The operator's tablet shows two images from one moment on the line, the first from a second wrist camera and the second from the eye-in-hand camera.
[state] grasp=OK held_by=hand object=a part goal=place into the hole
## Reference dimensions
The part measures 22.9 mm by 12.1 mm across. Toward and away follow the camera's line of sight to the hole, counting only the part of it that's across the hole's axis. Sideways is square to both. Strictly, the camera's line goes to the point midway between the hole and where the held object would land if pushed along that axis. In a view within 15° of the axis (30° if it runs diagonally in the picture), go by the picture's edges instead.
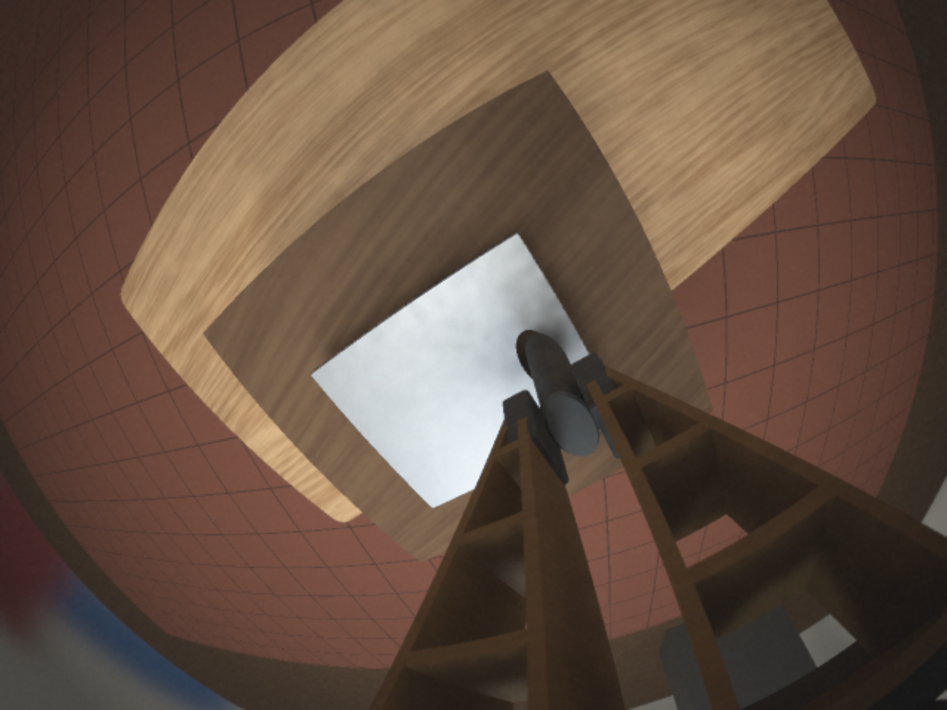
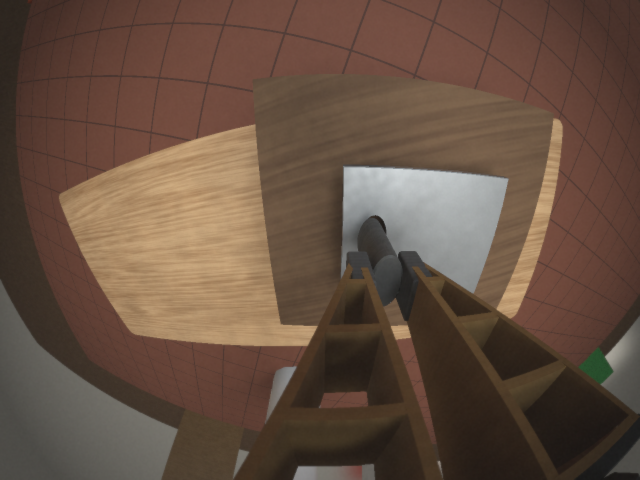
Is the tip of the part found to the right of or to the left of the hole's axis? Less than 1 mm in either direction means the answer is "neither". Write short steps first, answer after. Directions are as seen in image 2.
Tip at [369, 239], hole at [373, 237]
Gap along the axis ≈ 3.3 mm
Pushed straight in, it lands at [369, 236]
Its miss has a component of 4.1 px left
Scale that way ≈ 2.06 px/mm
Offset = 4.1 / 2.06 = 2.0 mm
Answer: Left
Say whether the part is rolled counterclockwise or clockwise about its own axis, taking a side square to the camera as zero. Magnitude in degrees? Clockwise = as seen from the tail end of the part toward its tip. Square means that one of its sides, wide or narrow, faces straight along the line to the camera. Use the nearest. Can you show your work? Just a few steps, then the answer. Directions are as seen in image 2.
Across its tip, its midline runs from [358, 239] to [380, 239]
Square to the camera, that would run from [359, 243] to [380, 235]
So it's rolled about 24° clockwise
Answer: Clockwise, 24°
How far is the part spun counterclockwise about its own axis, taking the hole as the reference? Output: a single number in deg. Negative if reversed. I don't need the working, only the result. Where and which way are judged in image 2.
-1
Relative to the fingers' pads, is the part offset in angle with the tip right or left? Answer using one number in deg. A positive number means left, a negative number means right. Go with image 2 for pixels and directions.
0
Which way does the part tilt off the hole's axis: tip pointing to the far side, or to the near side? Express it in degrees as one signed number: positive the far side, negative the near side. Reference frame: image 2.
2
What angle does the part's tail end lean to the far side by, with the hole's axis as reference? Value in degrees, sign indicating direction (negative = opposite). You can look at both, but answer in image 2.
-2
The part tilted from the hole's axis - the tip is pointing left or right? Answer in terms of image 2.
Left
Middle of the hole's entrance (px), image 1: [540, 359]
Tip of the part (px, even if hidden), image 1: [548, 361]
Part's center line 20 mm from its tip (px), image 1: [561, 394]
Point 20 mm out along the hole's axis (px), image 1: [552, 387]
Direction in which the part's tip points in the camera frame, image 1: [0.00, -0.44, 0.90]
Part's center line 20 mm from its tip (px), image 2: [378, 261]
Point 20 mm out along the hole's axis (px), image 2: [379, 260]
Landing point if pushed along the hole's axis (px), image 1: [546, 357]
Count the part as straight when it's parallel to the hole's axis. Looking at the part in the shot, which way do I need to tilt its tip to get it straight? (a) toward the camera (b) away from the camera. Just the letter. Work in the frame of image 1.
b
